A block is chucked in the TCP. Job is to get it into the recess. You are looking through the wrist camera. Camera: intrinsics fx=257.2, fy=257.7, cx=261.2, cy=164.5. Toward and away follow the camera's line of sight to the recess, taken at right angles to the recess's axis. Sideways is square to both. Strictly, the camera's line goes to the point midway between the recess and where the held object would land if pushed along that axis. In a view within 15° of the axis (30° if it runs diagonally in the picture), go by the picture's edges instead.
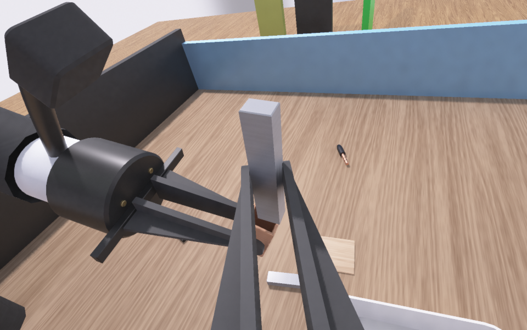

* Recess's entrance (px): (263, 218)
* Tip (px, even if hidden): (271, 215)
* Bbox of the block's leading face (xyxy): [258, 206, 284, 224]
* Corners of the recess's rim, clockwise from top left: (255, 205), (279, 216), (272, 233), (247, 221)
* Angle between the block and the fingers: 90°
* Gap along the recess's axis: 8.0 mm
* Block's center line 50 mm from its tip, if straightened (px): (292, 168)
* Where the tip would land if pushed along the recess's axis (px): (269, 220)

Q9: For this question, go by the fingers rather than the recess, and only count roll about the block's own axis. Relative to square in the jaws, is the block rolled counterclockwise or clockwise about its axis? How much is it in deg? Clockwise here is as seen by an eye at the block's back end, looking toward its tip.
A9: Clockwise, 26°

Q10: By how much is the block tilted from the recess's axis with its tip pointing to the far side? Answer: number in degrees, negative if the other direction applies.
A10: -1

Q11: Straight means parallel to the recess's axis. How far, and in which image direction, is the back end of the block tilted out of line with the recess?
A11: 17° to the left

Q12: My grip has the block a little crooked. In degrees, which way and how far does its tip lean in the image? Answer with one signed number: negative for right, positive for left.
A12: -17°
